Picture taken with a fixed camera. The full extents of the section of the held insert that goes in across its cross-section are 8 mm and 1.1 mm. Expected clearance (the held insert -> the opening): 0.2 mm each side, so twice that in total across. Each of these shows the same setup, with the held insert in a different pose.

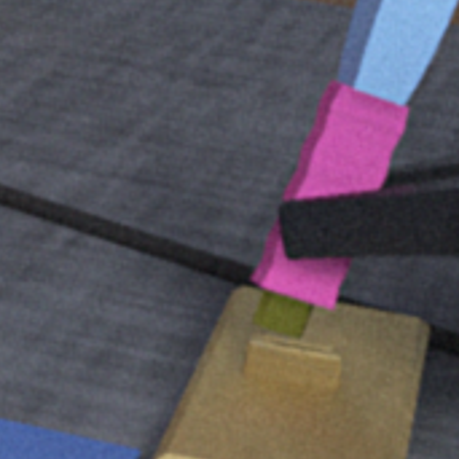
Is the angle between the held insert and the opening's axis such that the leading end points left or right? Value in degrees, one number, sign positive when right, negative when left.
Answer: -12
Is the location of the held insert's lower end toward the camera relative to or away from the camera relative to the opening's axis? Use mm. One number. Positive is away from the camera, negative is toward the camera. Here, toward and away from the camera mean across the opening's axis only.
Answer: 0.4
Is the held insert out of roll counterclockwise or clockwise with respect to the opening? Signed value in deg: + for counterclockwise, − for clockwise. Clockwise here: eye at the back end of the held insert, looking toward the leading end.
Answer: 27
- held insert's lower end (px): [277, 331]
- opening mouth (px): [297, 344]
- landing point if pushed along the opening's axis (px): [276, 339]

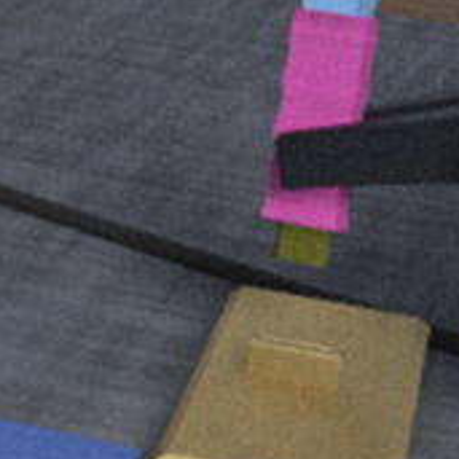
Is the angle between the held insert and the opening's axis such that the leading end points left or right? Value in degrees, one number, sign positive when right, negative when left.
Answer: 0
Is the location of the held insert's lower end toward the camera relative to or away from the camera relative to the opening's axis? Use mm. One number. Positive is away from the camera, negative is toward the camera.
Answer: 7.3
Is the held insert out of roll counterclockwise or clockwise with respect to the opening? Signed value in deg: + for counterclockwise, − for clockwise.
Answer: -20
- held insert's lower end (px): [297, 262]
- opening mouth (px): [297, 344]
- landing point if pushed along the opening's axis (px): [287, 325]

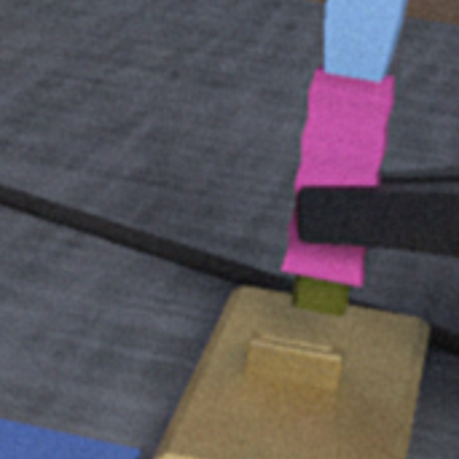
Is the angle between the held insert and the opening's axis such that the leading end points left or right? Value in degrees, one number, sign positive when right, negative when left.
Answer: 0
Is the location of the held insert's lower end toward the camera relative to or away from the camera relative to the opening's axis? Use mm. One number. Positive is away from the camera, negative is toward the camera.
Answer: 12.7
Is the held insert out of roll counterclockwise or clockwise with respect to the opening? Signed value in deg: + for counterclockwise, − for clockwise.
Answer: -4
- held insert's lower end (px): [317, 311]
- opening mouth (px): [297, 344]
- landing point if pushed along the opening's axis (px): [316, 318]

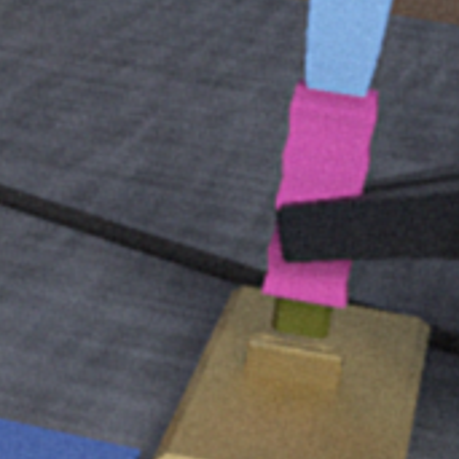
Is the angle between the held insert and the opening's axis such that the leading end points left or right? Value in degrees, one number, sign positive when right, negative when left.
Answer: 0
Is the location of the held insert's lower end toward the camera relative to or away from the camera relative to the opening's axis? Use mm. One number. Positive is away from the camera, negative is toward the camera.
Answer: 0.0
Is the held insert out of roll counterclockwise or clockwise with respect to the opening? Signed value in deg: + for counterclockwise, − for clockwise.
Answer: 0
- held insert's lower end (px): [298, 334]
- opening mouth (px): [297, 344]
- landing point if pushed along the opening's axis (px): [297, 344]

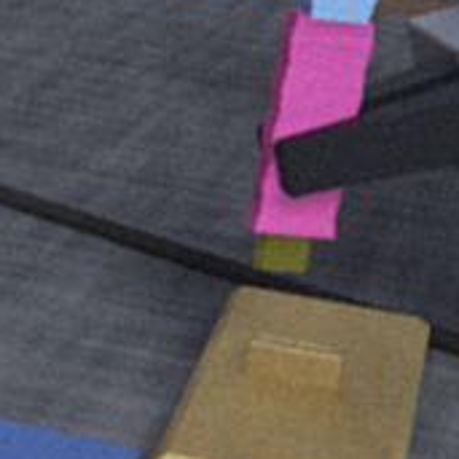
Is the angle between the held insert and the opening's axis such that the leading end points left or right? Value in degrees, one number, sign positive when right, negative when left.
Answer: -2
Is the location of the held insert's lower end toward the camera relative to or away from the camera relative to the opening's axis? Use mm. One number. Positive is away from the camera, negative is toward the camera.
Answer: -4.4
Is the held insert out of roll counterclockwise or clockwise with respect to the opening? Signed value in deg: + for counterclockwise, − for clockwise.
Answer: 26
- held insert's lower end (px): [281, 269]
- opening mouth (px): [297, 344]
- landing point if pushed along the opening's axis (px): [269, 350]

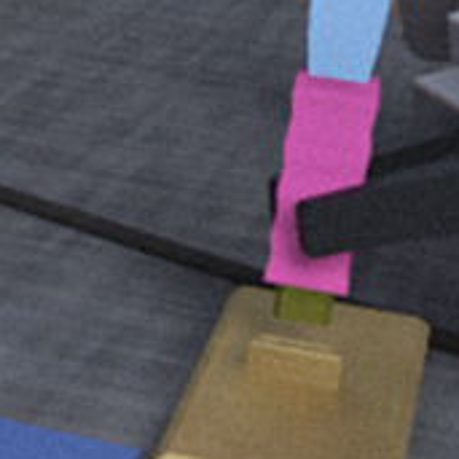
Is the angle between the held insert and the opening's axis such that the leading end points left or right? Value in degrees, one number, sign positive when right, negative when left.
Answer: 0
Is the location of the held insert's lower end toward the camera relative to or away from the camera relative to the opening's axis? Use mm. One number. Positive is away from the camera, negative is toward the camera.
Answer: 0.2
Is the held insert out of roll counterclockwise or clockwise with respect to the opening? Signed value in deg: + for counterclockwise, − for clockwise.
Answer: 0
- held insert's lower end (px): [300, 321]
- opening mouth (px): [297, 344]
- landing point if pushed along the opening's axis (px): [297, 343]

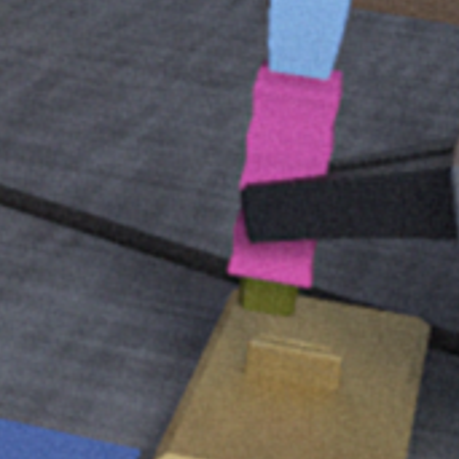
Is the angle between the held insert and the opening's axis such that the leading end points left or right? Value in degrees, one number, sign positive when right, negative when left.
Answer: 0
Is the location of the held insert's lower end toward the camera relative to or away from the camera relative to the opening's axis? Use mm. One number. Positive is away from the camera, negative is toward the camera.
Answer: 0.4
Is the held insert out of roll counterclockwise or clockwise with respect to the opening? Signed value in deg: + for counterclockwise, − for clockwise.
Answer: 0
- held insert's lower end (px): [264, 312]
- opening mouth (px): [297, 344]
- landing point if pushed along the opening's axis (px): [260, 337]

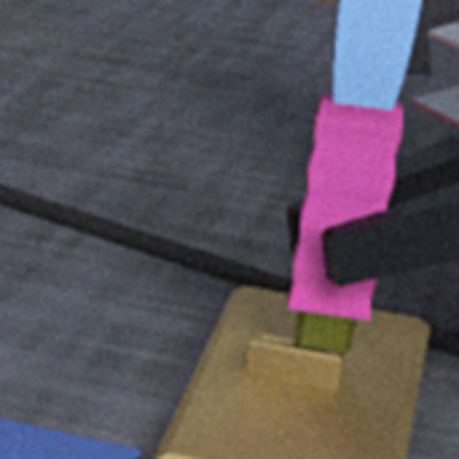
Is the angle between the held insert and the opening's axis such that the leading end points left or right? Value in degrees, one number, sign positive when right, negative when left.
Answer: 0
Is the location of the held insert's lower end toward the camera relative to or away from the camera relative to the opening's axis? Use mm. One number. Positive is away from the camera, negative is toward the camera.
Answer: -0.2
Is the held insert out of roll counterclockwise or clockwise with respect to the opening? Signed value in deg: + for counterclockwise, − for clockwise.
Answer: 7
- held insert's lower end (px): [322, 347]
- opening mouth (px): [297, 344]
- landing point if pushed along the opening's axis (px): [321, 348]
